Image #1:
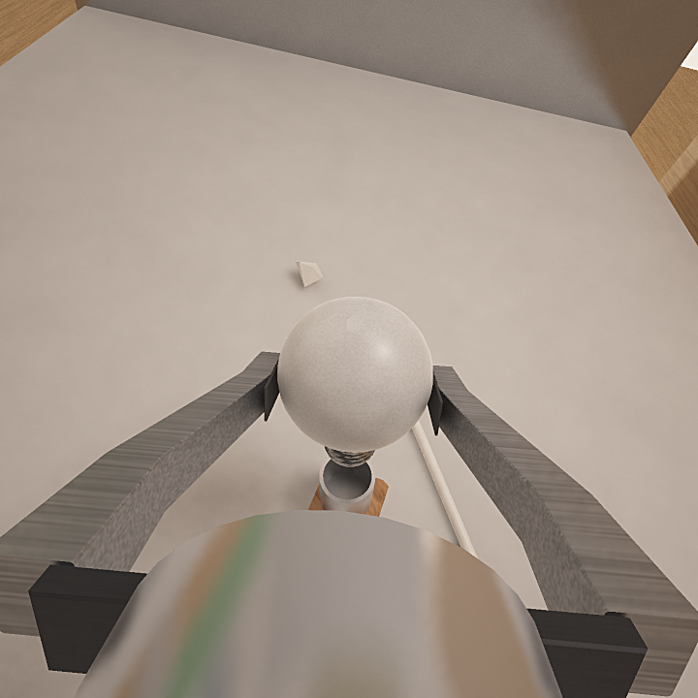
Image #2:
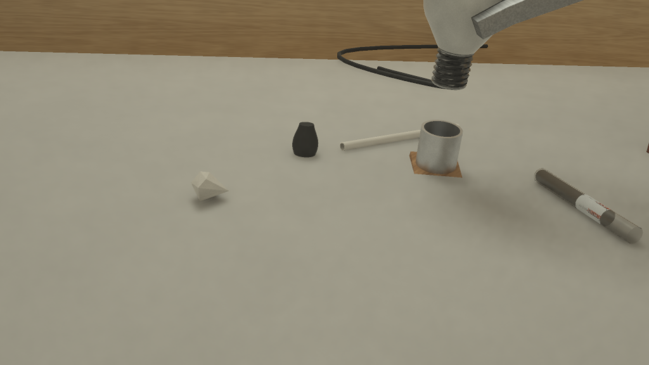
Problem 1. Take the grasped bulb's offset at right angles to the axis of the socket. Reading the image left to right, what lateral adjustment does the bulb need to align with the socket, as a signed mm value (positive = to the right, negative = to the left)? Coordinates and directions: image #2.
+1.0 mm
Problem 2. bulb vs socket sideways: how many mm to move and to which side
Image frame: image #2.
1.0 mm, right
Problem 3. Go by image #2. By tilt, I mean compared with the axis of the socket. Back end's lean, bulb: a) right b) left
a
